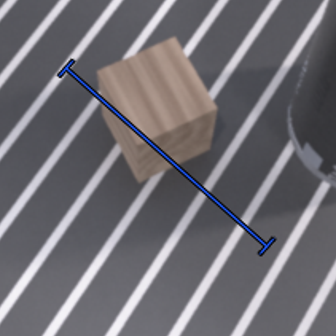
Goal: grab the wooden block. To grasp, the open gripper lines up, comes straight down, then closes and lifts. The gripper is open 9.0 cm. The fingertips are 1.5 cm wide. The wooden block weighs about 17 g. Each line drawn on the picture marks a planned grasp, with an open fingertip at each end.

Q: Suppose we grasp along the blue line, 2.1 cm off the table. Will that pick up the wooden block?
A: Yes
